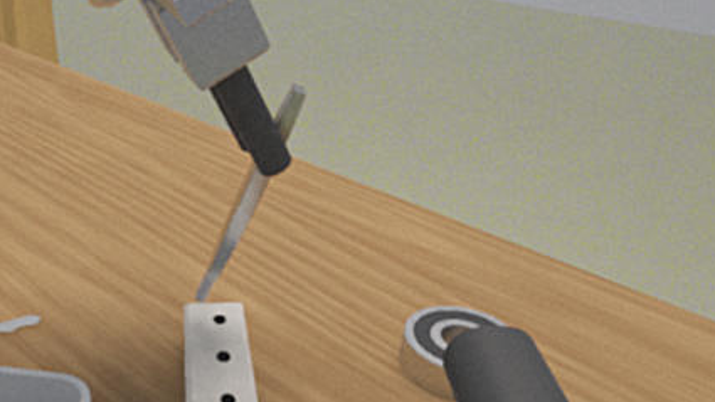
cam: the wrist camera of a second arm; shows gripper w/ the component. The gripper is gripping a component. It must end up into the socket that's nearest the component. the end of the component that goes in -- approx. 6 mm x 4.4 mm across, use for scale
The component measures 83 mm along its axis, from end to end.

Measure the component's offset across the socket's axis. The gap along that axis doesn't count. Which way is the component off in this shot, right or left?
It's off to the left.
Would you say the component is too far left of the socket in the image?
Yes
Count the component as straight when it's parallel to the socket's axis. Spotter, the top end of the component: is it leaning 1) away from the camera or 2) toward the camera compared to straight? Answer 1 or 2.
2
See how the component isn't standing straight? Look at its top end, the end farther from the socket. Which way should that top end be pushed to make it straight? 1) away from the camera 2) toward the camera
1
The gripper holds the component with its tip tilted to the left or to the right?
The tip is tilted to the left.
